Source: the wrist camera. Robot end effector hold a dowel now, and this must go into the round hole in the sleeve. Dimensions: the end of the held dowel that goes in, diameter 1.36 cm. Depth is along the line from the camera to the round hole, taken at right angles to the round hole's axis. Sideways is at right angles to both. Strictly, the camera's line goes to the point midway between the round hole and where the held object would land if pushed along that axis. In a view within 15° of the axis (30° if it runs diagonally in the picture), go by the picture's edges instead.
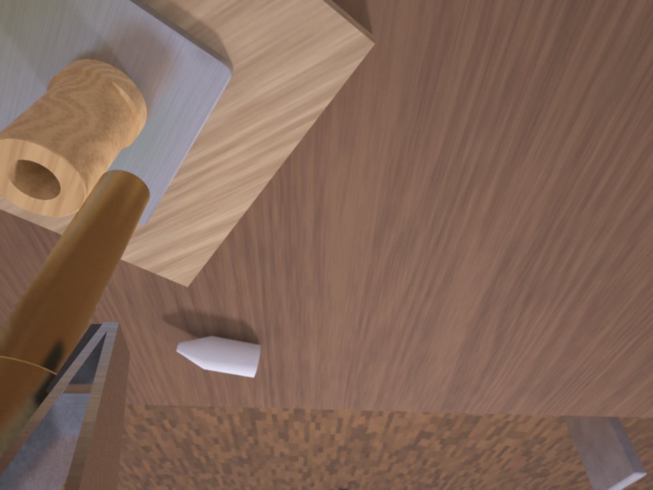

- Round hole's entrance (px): [34, 180]
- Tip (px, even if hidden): [126, 188]
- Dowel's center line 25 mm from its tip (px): [90, 250]
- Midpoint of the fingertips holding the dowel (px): [42, 338]
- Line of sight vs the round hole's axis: 47°
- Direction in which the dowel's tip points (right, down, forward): [-0.01, -0.70, 0.72]
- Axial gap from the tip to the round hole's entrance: 6.3 mm
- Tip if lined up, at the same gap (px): [23, 193]
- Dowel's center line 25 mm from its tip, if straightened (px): [89, 249]
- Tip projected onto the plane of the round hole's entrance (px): [133, 175]
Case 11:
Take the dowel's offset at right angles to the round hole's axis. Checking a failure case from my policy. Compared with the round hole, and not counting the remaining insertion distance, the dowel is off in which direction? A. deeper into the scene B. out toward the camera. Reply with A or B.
B
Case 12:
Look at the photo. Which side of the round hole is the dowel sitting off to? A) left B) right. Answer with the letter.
B
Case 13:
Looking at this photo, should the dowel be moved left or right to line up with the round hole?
It should be moved left.
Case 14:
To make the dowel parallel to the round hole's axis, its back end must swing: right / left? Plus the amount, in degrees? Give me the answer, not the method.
1° left
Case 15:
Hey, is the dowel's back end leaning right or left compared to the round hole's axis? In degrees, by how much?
1° right
